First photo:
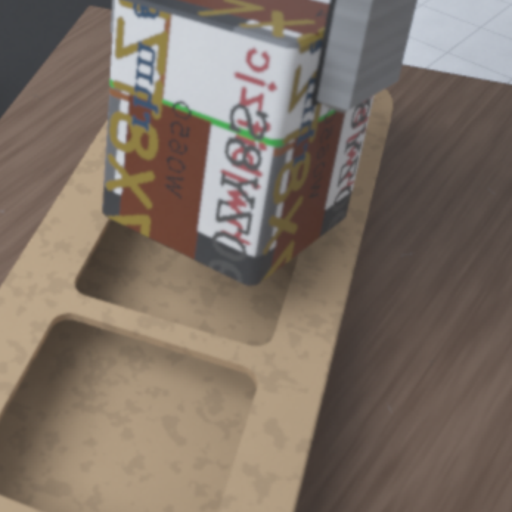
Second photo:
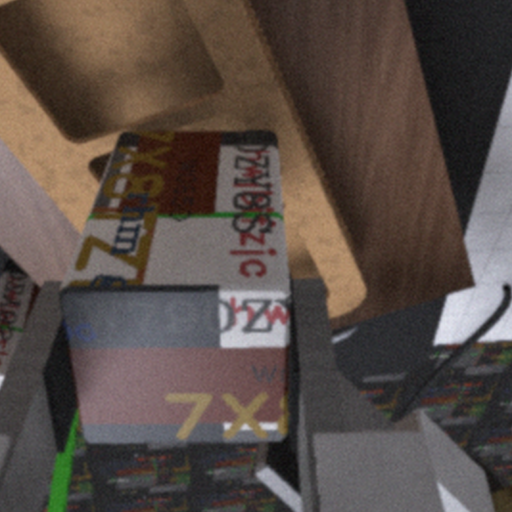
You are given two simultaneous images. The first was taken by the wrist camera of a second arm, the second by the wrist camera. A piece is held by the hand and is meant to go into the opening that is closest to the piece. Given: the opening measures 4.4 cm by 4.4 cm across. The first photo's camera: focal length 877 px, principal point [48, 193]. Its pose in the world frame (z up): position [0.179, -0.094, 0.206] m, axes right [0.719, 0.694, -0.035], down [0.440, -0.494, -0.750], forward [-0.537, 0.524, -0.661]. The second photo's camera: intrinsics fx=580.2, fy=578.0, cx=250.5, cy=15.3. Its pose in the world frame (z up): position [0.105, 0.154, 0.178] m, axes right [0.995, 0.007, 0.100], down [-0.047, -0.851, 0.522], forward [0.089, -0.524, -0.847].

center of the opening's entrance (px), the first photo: [194, 250]
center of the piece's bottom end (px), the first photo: [223, 216]
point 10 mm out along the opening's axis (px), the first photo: [198, 218]
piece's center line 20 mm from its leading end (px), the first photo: [235, 136]
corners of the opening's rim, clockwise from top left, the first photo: [135, 170], [311, 213], [268, 351], [68, 290]
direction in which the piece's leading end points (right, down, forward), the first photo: [-0.03, 0.87, 0.50]
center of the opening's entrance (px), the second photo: [191, 187]
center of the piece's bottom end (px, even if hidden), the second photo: [200, 194]
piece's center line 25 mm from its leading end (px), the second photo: [192, 266]
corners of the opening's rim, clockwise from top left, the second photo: [81, 161], [237, 108], [289, 211], [152, 255]
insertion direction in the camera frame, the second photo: [-0.10, -0.52, 0.85]
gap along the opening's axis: 8.0 mm
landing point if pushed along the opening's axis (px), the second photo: [200, 171]
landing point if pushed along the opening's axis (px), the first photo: [220, 242]

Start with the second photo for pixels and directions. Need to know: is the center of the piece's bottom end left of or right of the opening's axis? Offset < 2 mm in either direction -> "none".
right

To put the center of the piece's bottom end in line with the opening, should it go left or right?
left

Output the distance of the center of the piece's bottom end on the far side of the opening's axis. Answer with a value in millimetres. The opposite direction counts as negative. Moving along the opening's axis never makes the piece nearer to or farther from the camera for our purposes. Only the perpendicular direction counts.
-6.2

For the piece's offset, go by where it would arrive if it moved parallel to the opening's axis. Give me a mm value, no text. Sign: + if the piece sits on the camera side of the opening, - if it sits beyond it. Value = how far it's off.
6.2

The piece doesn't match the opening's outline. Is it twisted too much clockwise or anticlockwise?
clockwise

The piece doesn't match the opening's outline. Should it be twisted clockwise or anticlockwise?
anticlockwise

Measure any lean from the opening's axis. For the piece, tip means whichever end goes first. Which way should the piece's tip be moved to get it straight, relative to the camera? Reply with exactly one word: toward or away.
toward

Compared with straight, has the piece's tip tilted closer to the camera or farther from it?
Farther from the camera.
